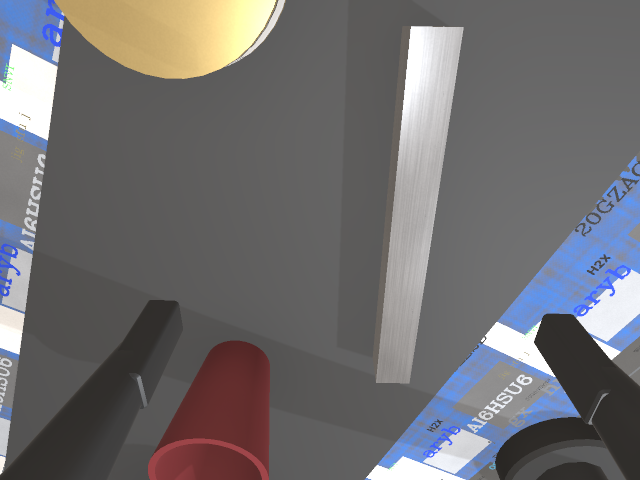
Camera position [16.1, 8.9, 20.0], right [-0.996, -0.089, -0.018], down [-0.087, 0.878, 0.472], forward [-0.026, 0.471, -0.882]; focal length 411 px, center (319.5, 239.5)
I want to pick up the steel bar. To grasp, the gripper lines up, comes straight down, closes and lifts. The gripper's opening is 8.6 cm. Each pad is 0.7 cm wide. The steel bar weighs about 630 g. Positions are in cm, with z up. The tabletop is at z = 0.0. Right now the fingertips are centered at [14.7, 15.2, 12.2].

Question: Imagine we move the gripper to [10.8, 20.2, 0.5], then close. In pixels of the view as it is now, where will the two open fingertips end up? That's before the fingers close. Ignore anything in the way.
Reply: [326, 259] and [481, 265]

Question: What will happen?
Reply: It's held firmly, and lifts cleanly.

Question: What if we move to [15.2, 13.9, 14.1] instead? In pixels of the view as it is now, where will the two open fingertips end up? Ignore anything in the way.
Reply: [119, 322] and [579, 338]

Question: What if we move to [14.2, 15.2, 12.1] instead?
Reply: [205, 316] and [558, 328]
